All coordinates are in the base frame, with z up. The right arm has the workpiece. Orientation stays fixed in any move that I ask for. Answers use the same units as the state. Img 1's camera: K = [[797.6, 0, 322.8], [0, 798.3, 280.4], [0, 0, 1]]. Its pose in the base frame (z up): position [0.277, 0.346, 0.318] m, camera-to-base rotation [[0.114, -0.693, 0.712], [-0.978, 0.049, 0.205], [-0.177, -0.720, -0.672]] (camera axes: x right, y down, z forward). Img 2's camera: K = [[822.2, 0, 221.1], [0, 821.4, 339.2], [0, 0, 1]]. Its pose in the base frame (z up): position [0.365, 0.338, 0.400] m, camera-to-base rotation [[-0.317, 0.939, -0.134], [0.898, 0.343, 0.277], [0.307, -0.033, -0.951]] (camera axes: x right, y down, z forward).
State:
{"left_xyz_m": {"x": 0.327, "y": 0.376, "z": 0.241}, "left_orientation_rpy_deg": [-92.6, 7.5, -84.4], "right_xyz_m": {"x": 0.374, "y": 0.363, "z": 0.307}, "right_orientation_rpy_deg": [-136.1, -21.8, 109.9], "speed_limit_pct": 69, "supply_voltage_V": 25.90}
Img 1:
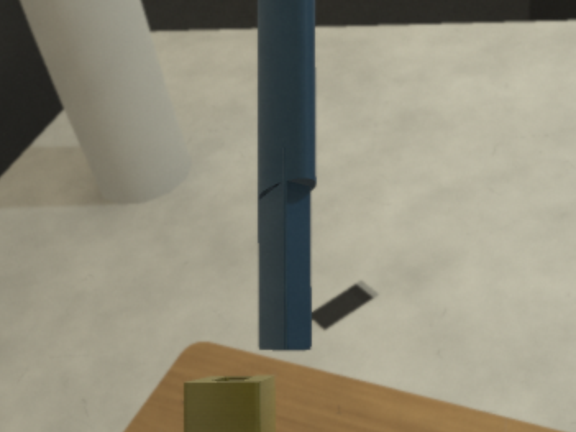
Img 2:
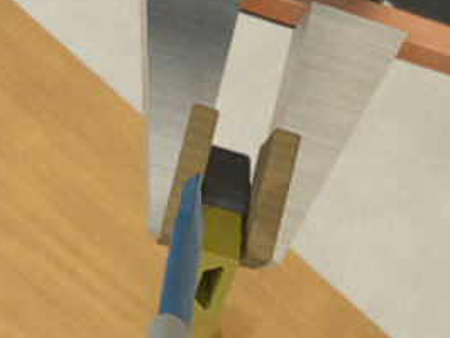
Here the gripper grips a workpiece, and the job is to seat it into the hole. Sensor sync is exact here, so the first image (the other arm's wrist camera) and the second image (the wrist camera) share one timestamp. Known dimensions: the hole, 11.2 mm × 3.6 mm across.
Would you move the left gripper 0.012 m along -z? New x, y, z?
{"x": 0.327, "y": 0.376, "z": 0.229}

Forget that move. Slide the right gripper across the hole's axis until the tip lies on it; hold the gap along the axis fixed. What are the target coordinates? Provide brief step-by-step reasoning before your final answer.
Now at {"x": 0.374, "y": 0.363, "z": 0.307}
Move by {"x": 0.013, "y": 0.012, "z": -0.014}
x: 0.374 + 0.013 = 0.387
y: 0.363 + 0.012 = 0.375
z: 0.307 - 0.014 = 0.293
Answer: {"x": 0.387, "y": 0.375, "z": 0.293}
